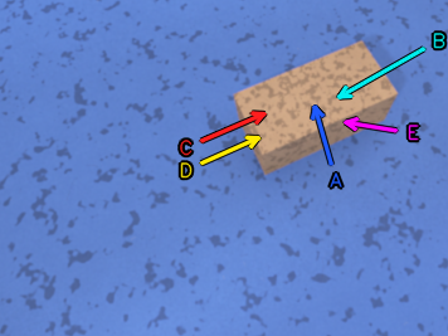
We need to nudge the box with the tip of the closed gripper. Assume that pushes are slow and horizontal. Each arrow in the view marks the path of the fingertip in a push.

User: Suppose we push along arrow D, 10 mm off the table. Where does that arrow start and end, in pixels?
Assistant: From [201, 163] to [258, 138]

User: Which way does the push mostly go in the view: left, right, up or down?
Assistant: right

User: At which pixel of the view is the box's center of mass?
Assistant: [313, 108]

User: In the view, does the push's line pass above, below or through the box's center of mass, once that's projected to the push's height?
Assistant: Through it

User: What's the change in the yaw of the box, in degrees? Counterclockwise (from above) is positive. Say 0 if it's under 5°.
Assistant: 0
